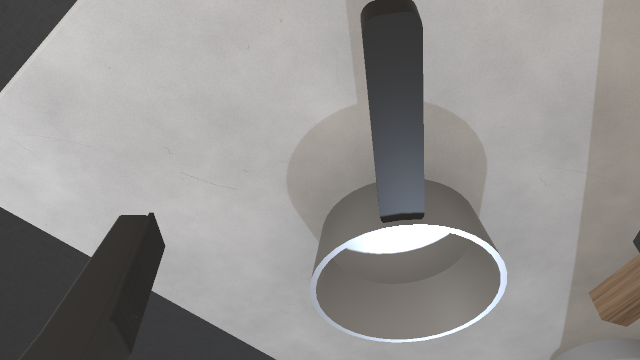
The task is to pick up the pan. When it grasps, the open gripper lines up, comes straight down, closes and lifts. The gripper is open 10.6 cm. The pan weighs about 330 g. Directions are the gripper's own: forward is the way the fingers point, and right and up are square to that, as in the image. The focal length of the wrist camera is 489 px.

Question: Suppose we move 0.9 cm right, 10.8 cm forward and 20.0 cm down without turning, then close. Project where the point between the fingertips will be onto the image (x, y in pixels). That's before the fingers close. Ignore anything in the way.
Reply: (369, 313)

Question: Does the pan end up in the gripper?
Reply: No
